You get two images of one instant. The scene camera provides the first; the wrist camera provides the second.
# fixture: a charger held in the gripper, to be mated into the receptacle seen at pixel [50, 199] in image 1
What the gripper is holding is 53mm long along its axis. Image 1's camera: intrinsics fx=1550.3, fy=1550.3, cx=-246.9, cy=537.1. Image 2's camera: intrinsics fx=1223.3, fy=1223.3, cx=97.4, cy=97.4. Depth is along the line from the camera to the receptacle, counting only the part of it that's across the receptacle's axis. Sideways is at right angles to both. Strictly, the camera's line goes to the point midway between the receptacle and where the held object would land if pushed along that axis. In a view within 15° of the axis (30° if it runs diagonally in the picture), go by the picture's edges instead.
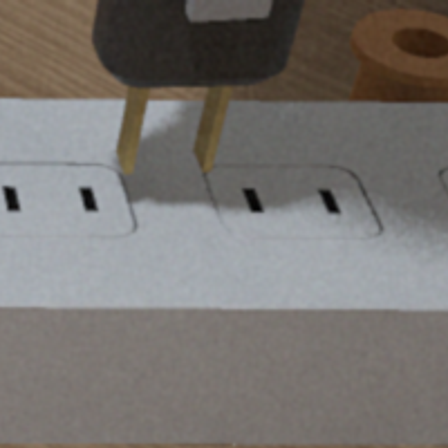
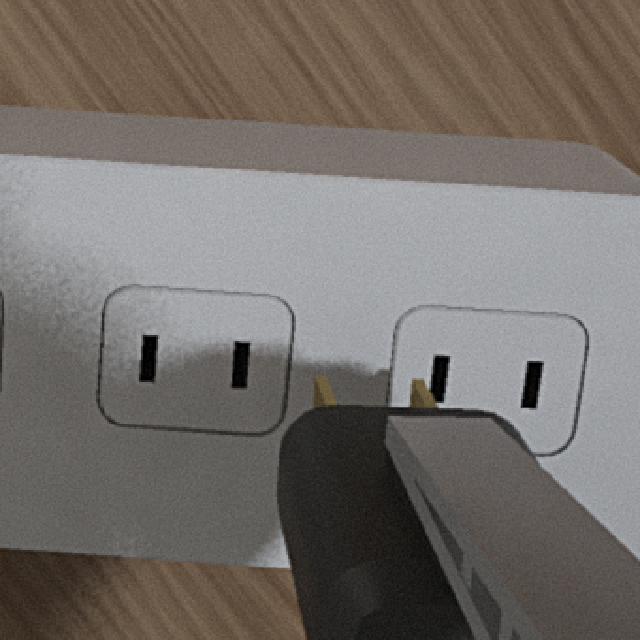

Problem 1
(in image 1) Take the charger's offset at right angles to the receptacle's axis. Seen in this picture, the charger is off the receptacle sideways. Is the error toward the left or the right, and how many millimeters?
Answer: Toward the right, 16.5 mm
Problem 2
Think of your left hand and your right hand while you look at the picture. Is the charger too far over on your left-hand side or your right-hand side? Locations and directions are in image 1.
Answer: It's too far over on the right-hand side.
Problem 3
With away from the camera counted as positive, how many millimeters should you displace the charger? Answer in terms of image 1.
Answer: -5.3 mm
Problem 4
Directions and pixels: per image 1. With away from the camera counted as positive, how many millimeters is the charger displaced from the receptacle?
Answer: 5.3 mm
